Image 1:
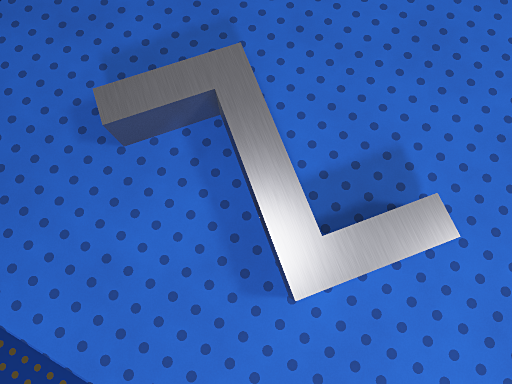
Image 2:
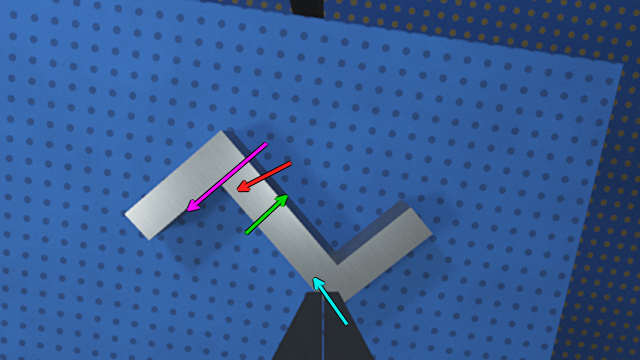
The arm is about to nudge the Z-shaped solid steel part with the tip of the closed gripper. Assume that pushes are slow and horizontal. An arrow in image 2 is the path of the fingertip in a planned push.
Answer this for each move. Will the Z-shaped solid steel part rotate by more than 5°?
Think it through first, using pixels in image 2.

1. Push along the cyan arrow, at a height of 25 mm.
Center of mass: (281, 218)
Path: (346, 323) to (315, 279)
Looking along the push, its line passes 4 mm left of the center of mass.
That leaves almost no lever to turn it.
Answer: No.
